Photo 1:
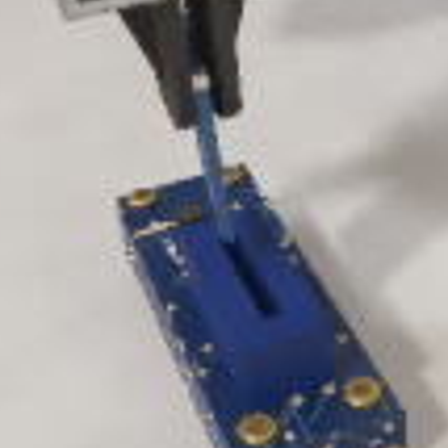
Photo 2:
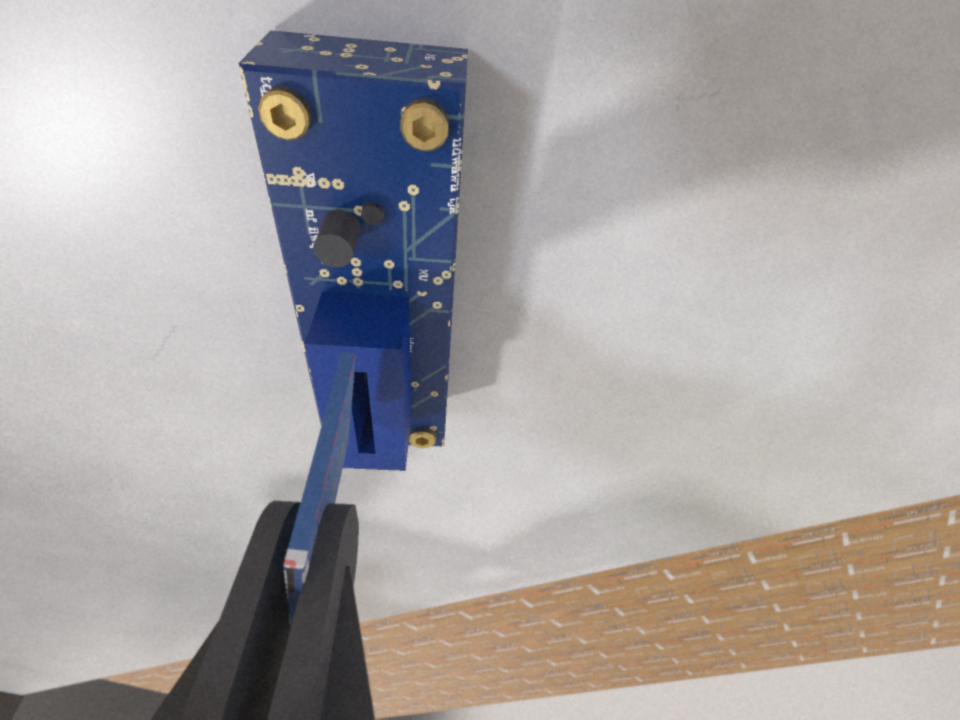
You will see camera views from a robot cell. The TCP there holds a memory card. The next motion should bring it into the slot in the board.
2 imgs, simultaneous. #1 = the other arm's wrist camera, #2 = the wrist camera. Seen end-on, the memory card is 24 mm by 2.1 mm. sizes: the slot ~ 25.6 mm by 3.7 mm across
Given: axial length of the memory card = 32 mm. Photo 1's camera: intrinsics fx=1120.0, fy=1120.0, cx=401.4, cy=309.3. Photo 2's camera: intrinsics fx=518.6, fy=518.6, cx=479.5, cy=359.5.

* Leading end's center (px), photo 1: x=217, y=203
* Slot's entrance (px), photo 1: x=249, y=274
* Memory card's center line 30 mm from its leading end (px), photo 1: x=191, y=54
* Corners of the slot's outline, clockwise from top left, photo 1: x=217, y=238, x=236, y=233, x=283, y=313, x=263, y=319
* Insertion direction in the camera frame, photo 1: [0.03, 0.76, 0.65]
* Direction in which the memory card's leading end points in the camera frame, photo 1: [0.04, 0.75, 0.66]
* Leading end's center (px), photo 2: x=345, y=401
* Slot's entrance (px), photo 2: x=362, y=416
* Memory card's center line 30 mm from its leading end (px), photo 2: x=300, y=589
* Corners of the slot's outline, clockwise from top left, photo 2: x=345, y=371, x=366, y=372, x=375, y=454, x=358, y=453
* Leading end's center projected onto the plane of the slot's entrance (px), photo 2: x=352, y=369
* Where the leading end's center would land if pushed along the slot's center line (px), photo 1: x=223, y=235
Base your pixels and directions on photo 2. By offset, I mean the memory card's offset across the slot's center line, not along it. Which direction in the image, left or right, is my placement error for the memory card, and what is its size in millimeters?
Left, 3.4 mm
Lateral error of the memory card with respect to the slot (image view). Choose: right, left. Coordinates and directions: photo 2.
Left
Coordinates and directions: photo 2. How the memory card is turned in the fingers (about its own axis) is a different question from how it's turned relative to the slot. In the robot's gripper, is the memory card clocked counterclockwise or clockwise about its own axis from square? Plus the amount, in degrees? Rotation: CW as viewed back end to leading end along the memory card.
Clockwise, 8.3 deg
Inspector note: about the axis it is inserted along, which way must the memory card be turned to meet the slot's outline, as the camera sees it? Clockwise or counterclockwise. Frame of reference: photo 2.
counterclockwise
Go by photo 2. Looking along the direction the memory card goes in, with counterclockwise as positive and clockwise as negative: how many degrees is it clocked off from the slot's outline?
-8.3°
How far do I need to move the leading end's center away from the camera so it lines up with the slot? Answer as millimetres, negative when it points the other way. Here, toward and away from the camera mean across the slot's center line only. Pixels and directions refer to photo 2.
+12.9
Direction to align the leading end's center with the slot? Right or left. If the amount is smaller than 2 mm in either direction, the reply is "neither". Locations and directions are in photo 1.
Right
